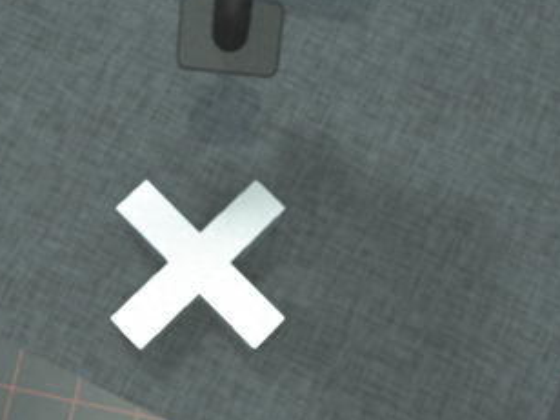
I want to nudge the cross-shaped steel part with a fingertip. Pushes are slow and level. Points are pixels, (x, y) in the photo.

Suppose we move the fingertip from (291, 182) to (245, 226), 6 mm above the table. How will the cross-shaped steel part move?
It slides along with almost no turn.
